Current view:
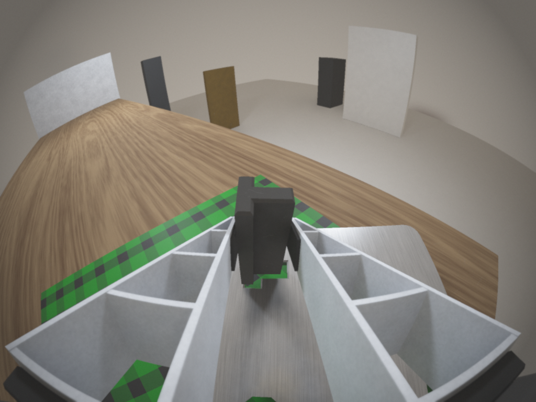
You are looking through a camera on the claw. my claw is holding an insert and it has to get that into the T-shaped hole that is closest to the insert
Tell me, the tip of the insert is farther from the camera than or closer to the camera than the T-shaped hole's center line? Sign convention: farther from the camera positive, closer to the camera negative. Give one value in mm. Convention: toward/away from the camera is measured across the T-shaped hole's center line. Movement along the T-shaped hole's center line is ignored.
-0.8
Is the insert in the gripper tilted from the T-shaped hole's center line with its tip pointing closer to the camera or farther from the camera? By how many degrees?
4° farther
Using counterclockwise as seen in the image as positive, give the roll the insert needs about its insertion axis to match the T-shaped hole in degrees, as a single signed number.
-3
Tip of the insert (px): [261, 268]
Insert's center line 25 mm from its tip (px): [262, 246]
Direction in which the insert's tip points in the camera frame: [-0.05, 0.72, 0.69]
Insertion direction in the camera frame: [0.04, 0.77, 0.64]
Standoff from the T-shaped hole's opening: 2.9 mm
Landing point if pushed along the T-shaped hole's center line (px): [261, 270]
